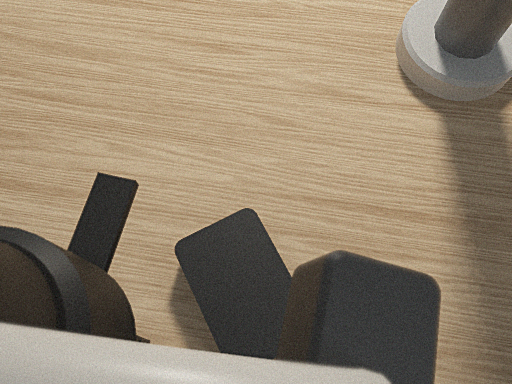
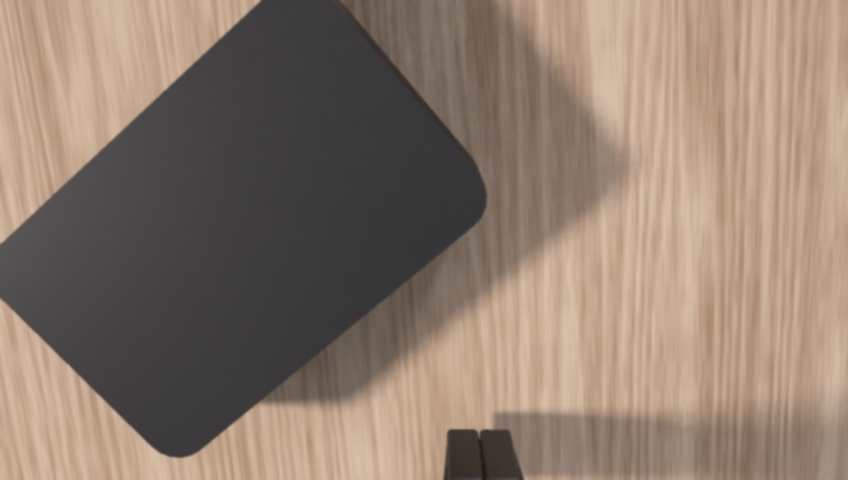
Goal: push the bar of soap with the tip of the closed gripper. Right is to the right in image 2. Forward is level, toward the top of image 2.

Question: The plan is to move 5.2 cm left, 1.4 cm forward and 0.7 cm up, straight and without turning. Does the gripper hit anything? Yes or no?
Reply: Yes

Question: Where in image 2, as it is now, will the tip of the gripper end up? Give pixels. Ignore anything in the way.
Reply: (230, 416)

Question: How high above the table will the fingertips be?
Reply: 1.6 cm
